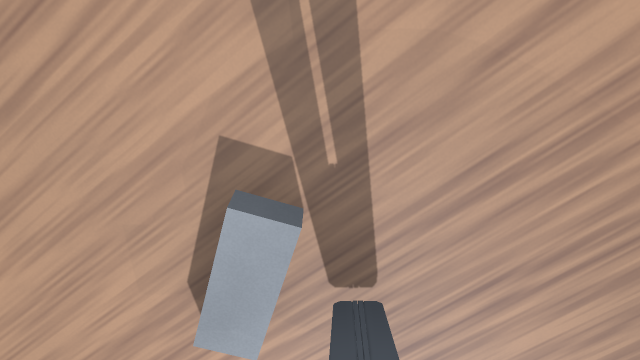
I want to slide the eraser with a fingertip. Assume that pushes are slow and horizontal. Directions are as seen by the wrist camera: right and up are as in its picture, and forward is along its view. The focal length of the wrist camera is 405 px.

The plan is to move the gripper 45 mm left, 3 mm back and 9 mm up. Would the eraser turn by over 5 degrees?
Yes.
